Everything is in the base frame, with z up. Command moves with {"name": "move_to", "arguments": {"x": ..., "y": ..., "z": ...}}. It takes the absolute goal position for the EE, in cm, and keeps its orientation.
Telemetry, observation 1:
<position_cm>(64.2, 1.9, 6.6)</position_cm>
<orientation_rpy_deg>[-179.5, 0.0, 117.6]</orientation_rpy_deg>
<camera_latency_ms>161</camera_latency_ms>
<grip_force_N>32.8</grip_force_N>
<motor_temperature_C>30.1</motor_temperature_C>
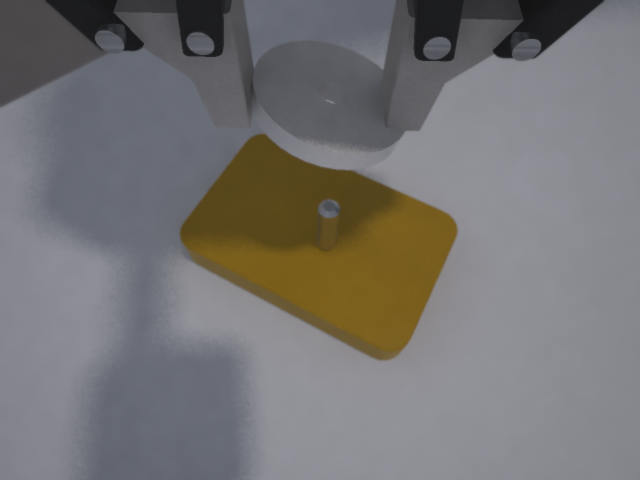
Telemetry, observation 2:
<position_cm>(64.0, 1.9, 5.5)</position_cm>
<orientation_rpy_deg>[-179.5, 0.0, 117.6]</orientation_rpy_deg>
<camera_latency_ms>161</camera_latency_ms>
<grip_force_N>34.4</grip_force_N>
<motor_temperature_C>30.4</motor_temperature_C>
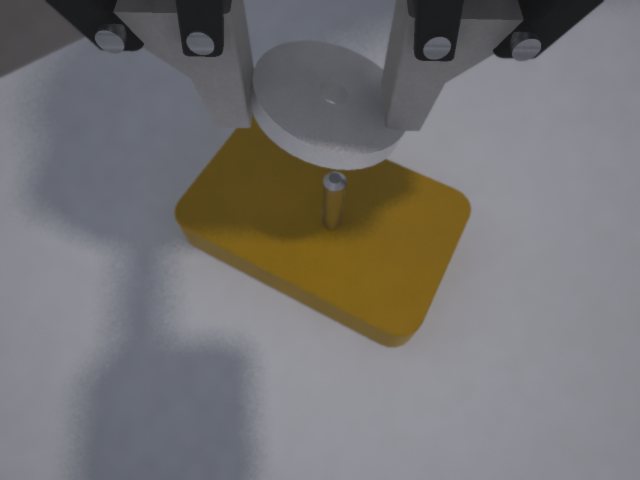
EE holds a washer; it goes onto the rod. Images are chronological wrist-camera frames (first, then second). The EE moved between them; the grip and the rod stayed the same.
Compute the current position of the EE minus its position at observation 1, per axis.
(-0.2, 0.0, -1.1)
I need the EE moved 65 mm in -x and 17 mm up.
{"name": "move_to", "arguments": {"x": 57.5, "y": 1.9, "z": 7.2}}
